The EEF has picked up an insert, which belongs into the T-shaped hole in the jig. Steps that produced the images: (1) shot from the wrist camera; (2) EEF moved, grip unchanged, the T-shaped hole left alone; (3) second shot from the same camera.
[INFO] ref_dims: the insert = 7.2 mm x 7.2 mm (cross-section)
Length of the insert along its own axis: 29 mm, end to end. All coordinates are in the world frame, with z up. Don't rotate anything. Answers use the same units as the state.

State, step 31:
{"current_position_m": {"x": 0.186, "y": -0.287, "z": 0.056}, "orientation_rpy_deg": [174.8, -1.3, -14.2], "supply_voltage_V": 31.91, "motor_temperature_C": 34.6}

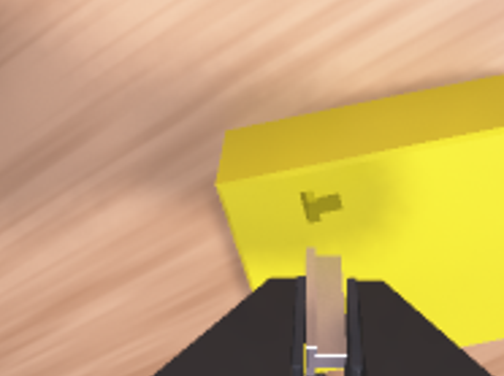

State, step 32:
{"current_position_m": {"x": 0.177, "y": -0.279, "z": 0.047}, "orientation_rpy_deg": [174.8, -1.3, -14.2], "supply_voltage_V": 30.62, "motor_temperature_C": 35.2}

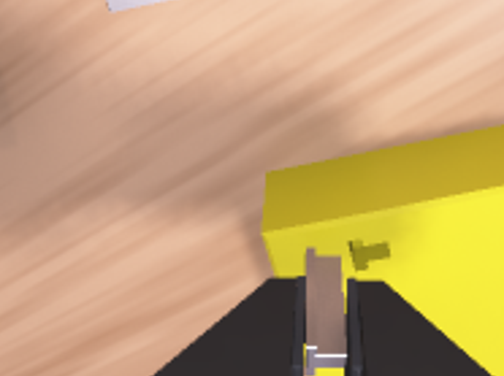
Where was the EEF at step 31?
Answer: {"x": 0.186, "y": -0.287, "z": 0.056}

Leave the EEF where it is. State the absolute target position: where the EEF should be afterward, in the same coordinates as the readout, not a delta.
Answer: {"x": 0.177, "y": -0.279, "z": 0.047}
